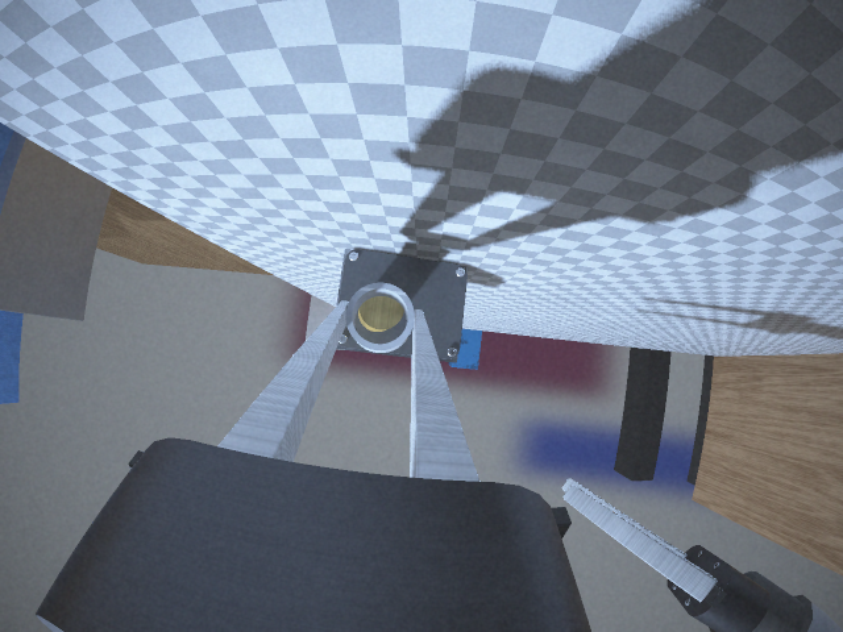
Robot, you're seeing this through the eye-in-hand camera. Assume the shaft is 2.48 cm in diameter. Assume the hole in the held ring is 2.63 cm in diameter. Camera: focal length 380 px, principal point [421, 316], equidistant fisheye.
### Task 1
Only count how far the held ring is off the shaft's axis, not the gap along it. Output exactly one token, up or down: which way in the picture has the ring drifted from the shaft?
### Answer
down
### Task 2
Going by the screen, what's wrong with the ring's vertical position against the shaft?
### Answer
It's low
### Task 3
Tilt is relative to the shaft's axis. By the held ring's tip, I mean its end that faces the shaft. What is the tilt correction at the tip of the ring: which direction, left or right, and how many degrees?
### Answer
Left, 5°
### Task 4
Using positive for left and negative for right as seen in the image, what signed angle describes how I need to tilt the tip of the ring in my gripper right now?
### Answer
5°
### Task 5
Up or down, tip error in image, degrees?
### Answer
Down 6°
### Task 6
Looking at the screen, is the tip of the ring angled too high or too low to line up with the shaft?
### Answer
Too low
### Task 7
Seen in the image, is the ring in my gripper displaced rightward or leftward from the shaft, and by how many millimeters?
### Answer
Leftward, 1.2 mm
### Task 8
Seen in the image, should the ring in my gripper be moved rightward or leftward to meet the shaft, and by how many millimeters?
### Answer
Rightward, 1.2 mm
